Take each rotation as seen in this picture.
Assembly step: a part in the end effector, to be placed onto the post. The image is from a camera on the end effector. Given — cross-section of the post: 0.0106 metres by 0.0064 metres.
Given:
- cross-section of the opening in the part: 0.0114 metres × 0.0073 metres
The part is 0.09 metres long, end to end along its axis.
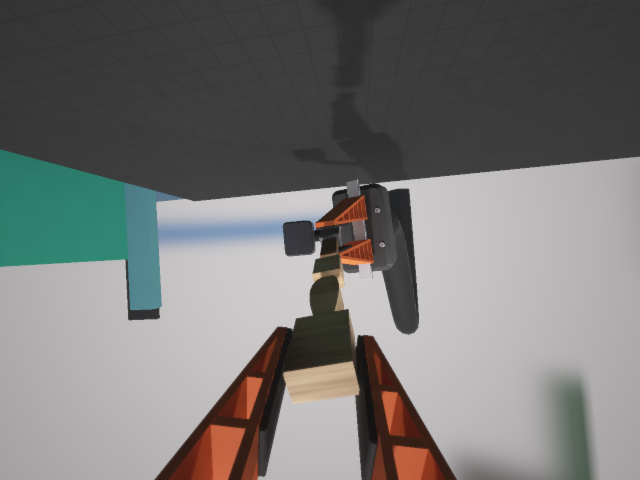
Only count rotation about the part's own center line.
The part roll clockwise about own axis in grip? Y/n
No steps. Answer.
No
